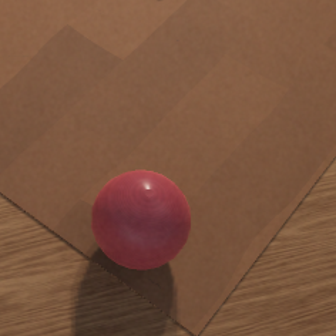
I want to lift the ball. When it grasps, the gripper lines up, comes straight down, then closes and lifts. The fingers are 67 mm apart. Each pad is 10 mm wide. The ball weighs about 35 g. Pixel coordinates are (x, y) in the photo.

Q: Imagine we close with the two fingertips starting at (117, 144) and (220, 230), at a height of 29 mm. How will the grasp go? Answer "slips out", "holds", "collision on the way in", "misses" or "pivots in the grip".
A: slips out
